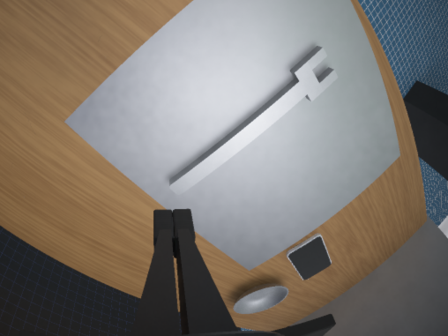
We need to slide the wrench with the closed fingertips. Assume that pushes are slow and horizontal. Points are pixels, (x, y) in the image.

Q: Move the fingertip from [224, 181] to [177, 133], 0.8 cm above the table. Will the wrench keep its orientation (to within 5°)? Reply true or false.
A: false
